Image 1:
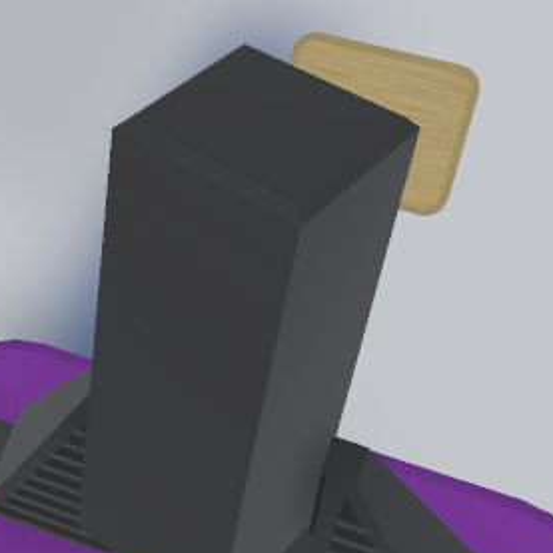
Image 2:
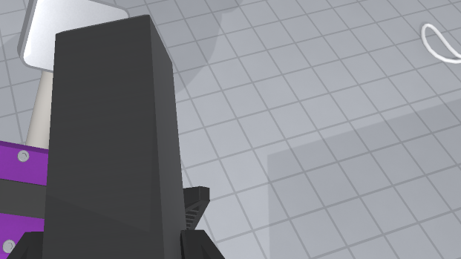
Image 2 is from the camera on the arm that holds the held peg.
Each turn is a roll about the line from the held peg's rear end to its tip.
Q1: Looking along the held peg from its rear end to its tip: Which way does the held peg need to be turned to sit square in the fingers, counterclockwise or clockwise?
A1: Clockwise
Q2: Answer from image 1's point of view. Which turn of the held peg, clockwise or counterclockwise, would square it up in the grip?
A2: Counterclockwise
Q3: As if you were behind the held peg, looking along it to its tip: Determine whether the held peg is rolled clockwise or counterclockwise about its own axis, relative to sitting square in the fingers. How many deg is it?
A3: Counterclockwise, 19°
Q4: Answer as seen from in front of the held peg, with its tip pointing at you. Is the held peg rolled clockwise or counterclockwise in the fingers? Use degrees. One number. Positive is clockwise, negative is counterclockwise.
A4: +19
